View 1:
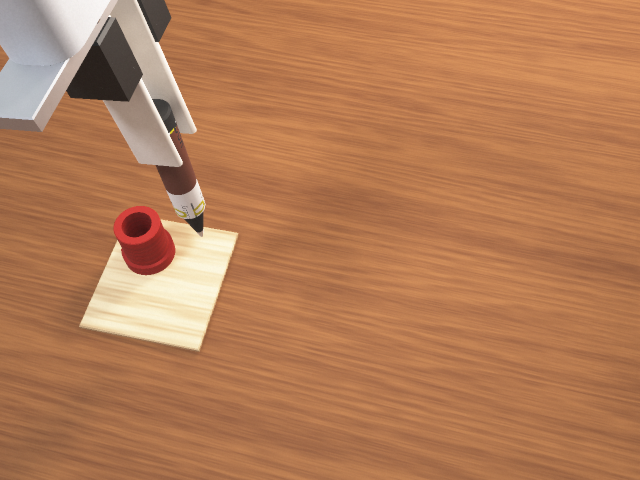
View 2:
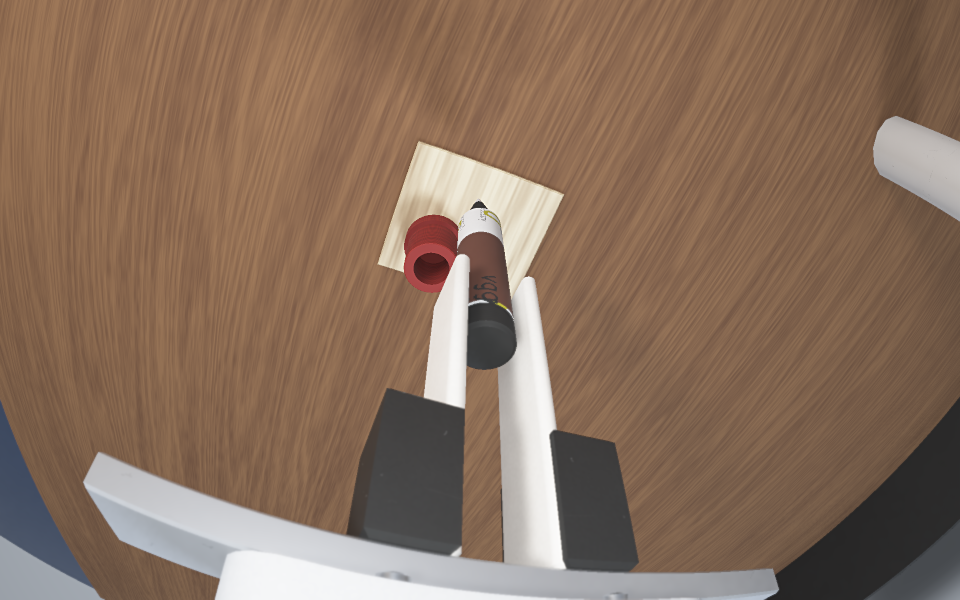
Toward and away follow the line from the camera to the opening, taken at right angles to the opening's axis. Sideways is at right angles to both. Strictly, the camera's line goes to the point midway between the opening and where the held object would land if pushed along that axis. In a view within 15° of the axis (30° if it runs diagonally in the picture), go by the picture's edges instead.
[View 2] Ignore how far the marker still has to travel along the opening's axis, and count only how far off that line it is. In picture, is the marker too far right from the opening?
Yes

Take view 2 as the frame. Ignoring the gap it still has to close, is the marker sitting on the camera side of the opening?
Yes

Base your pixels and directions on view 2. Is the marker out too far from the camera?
No

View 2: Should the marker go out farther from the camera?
Yes

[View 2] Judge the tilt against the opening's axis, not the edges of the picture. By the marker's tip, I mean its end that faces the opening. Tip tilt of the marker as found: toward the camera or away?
As found, the tip is tilted 2° toward the camera.

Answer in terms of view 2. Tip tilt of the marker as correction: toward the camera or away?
As correction, the tip should be tilted 2° away from the camera.

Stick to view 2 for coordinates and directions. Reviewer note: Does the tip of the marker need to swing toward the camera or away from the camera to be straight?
The tip needs to swing 2° away from the camera.
